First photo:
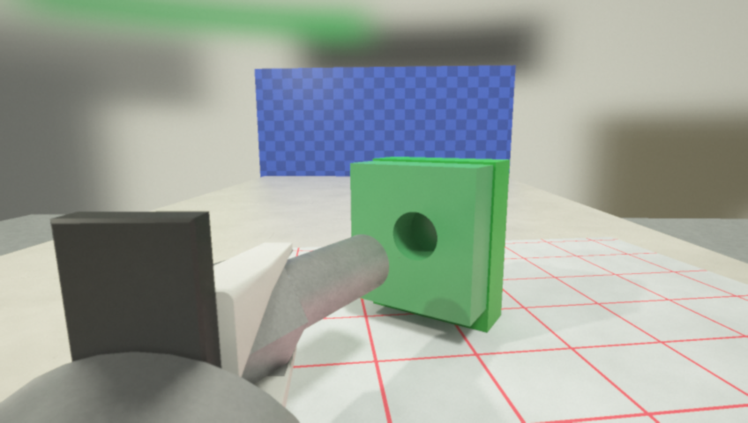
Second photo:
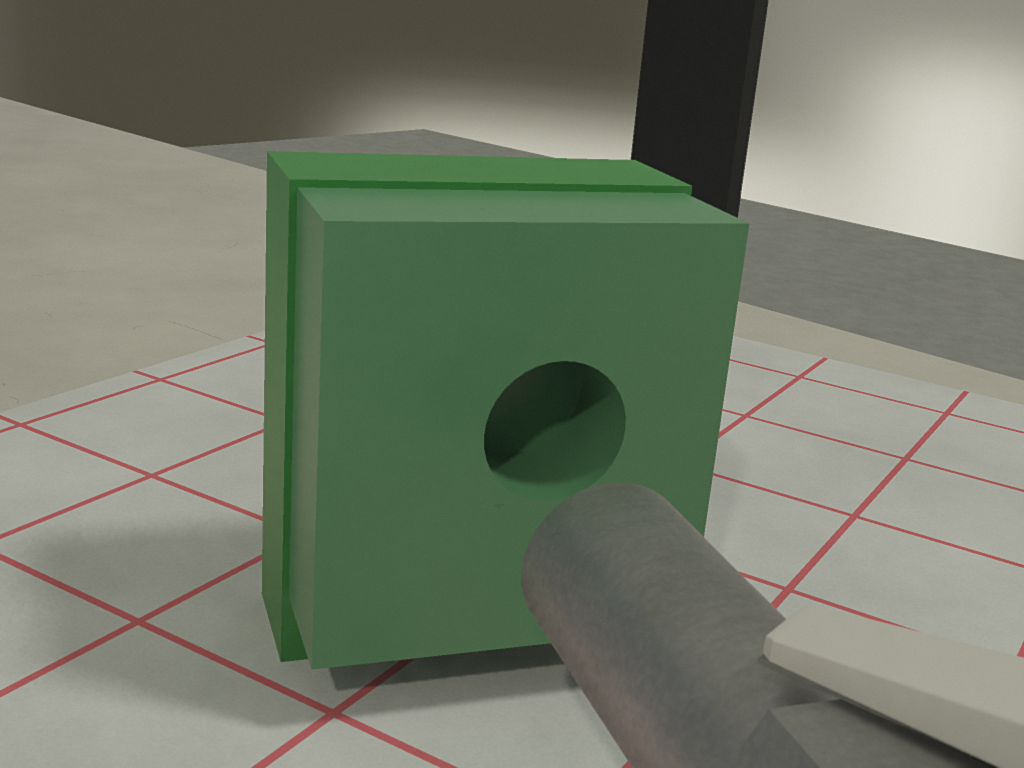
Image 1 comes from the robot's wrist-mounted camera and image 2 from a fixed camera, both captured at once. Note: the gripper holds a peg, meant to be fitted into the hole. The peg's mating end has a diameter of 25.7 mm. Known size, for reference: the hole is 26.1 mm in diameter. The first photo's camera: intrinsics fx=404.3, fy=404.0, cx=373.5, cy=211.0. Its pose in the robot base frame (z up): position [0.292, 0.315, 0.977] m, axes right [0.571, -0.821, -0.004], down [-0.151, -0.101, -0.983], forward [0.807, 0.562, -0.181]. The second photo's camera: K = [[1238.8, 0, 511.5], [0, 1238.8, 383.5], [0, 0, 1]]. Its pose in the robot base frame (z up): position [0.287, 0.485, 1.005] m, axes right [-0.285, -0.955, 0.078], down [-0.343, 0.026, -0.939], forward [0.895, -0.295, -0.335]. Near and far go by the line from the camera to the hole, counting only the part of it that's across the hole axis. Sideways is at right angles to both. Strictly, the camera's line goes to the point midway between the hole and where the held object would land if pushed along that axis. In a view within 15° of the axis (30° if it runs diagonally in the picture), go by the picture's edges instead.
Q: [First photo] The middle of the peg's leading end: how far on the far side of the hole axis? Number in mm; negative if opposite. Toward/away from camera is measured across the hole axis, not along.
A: 7

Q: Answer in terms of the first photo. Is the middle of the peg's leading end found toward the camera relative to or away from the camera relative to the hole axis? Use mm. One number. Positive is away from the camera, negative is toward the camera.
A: 7

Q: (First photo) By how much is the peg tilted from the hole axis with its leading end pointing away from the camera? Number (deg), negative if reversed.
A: 0
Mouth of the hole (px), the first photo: (414, 236)
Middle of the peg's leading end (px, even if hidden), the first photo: (367, 260)
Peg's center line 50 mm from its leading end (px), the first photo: (289, 296)
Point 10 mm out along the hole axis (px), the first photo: (405, 240)
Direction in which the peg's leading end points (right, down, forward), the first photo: [0.54, -0.15, 0.82]
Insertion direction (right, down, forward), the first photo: [0.55, -0.15, 0.82]
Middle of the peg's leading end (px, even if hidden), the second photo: (599, 556)
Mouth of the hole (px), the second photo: (556, 432)
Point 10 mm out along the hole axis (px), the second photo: (577, 455)
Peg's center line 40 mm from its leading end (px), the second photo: (727, 714)
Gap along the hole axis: 35 mm
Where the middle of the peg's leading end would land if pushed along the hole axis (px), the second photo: (521, 460)
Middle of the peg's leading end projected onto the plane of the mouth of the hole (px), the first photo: (404, 243)
